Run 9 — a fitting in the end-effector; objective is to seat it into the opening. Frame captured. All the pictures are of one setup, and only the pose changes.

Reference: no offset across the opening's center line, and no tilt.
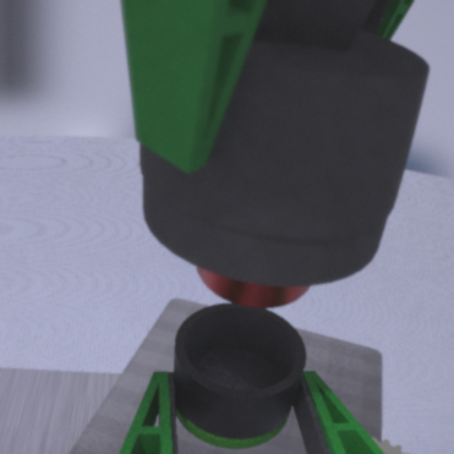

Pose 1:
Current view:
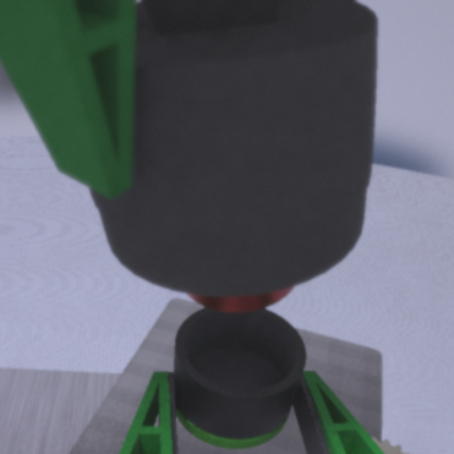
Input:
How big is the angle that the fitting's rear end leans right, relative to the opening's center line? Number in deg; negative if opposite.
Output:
-9.3
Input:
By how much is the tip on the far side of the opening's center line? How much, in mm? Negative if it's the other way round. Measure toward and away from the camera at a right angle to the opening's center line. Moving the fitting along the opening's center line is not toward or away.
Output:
-6.7
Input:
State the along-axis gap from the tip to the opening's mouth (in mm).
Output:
29.4 mm

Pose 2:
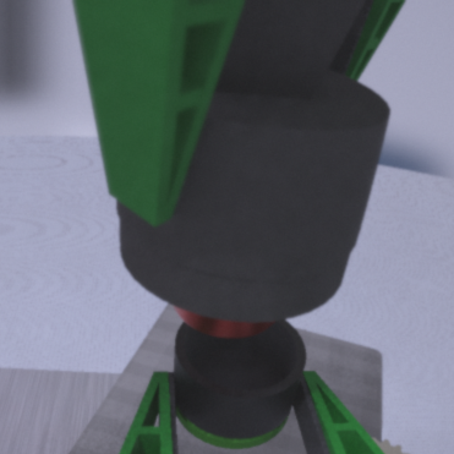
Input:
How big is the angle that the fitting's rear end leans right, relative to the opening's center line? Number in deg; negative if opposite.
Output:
0.6
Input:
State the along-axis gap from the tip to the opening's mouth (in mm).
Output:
14.4 mm

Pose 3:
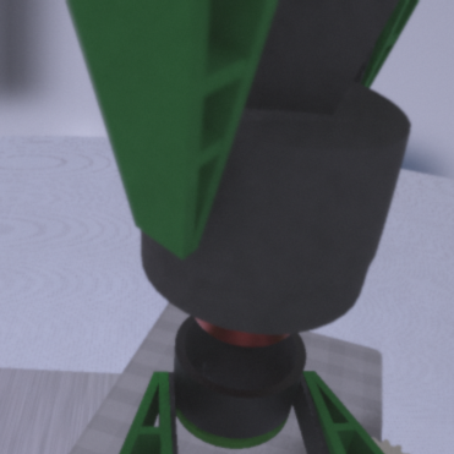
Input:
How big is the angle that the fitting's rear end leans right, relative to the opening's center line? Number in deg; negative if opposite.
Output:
-0.2
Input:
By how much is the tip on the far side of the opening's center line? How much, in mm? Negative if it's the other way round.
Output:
0.3
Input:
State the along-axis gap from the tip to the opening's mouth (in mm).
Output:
12.5 mm
